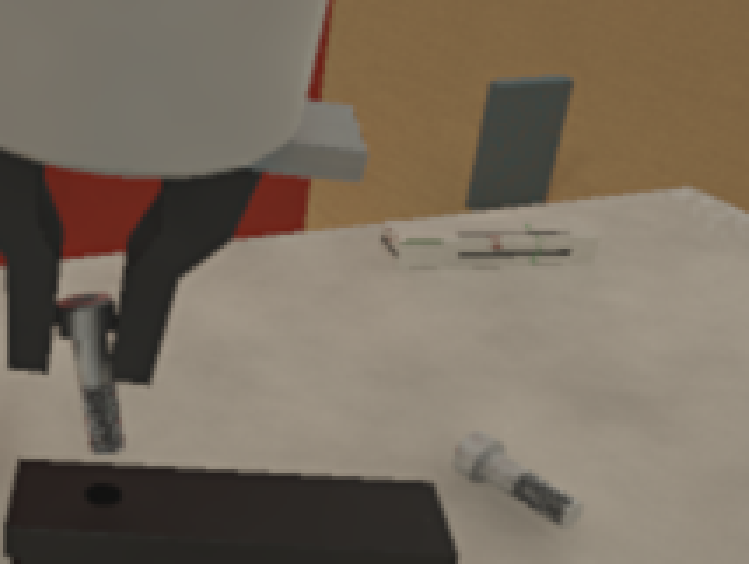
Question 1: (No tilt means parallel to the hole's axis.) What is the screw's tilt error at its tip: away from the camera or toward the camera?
The tip is off by 13° toward the camera.

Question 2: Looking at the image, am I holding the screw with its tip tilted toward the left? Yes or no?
No

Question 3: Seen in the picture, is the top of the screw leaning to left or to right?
left

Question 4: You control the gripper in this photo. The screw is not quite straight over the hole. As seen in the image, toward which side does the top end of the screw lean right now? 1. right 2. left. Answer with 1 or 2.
2
